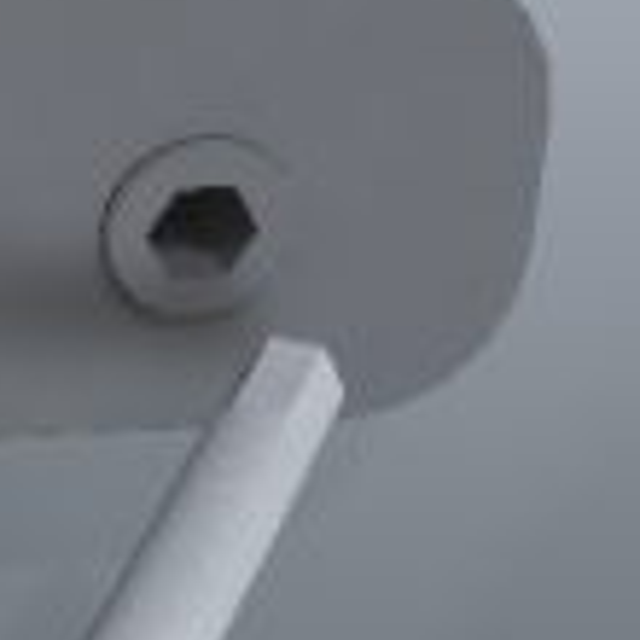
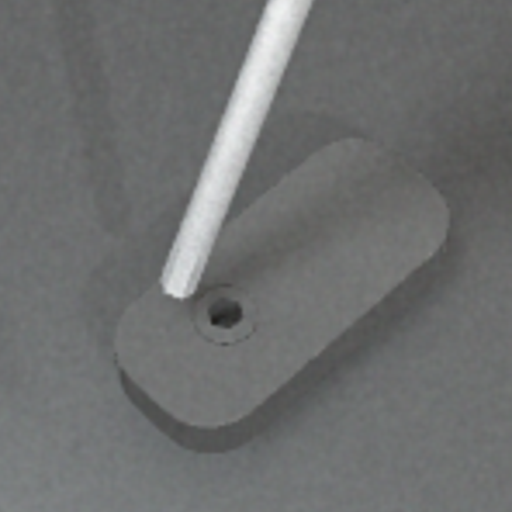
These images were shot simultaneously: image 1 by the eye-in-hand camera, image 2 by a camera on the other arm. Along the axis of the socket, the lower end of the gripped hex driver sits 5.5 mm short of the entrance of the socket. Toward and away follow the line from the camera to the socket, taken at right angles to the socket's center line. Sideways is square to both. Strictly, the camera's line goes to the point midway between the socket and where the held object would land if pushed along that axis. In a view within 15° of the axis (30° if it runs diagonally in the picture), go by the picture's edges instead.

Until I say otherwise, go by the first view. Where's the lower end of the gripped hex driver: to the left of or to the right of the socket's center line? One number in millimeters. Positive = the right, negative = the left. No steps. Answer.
0
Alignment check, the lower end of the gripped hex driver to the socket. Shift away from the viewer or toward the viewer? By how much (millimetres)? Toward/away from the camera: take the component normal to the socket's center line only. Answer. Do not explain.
Toward, 9 mm
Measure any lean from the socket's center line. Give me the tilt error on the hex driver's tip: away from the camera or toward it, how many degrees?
Away from the camera, 16°
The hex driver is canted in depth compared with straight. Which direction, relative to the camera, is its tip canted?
Away from the camera
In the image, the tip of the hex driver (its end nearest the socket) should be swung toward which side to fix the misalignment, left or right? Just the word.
left
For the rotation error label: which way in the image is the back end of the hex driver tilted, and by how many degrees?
Left, 25°
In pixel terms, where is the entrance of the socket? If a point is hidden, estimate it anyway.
(202,233)
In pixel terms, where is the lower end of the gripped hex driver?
(294,379)
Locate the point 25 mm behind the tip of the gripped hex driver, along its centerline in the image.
(188,575)
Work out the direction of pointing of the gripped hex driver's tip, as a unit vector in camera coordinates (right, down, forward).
[0.39, -0.46, 0.80]
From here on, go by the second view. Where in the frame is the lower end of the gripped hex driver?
(176,288)
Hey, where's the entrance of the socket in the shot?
(225,313)
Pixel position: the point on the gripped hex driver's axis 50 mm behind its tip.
(269,53)
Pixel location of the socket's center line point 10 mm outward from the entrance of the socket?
(223,284)
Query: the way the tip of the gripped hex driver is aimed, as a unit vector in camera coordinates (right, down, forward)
[-0.36, 0.61, 0.71]
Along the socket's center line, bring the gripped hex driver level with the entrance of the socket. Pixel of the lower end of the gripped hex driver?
(178,304)
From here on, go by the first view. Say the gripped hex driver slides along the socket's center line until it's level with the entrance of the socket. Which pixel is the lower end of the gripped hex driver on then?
(270,337)
